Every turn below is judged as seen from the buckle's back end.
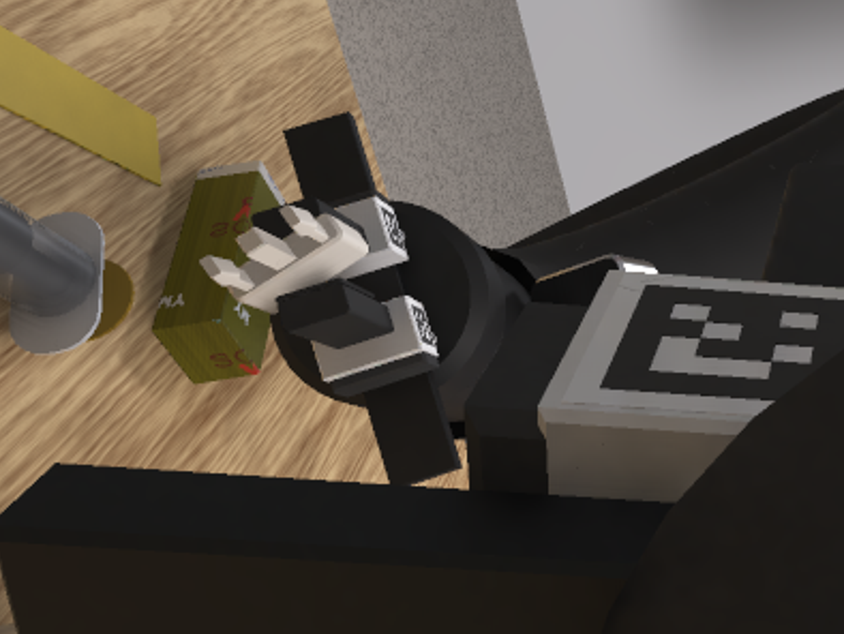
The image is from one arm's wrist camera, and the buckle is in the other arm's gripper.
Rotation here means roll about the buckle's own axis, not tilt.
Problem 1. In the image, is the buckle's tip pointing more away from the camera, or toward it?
toward
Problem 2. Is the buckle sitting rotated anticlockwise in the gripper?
no
